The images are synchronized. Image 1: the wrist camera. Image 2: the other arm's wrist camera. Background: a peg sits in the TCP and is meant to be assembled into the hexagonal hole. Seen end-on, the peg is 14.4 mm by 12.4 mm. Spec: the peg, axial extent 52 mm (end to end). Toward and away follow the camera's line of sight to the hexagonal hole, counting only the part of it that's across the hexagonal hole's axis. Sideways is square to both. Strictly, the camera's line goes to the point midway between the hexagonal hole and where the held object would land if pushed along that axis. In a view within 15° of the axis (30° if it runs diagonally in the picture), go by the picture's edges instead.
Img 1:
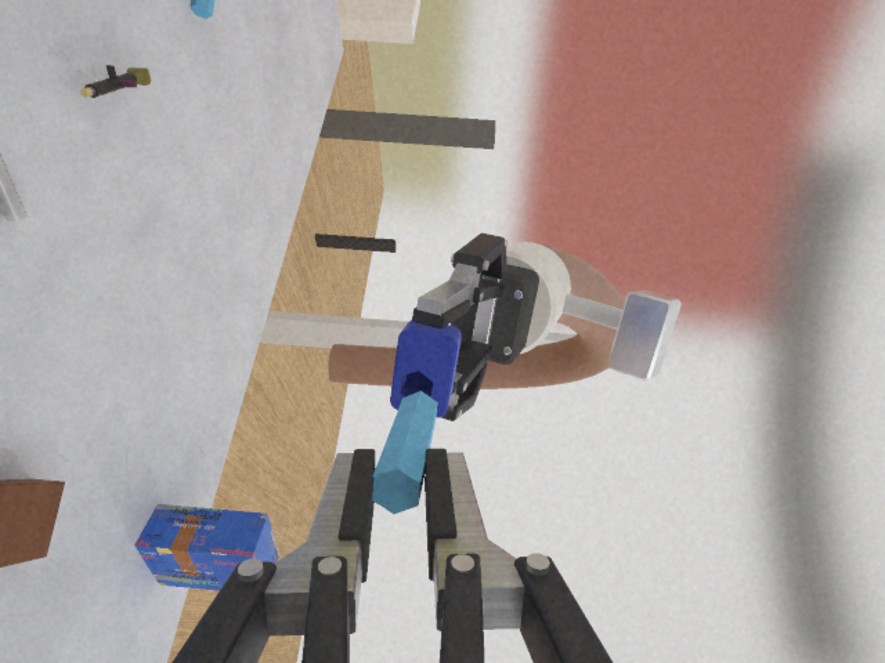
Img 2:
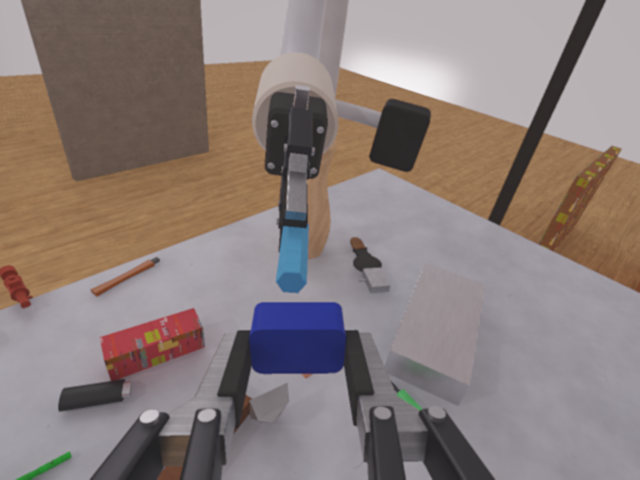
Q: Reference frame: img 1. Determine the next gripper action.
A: Tilt the peg's rear end 2° left and 2° to the far side, pivoting on its tip. Twist it 3° clockwise, as seen from its rear end. Move the peg 0.0043 m left and 0.0030 m to the far side. Then guide it straight in.
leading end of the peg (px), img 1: (419, 409)
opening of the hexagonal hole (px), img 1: (416, 387)
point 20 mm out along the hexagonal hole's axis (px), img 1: (406, 408)
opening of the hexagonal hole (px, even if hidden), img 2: (284, 325)
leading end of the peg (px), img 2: (291, 283)
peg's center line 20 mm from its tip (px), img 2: (293, 257)
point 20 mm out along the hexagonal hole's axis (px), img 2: (286, 294)
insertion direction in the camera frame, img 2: [0.03, 0.52, -0.86]
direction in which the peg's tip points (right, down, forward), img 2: [0.01, 0.56, -0.83]
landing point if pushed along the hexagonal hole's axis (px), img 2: (289, 317)
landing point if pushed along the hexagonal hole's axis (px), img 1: (428, 385)
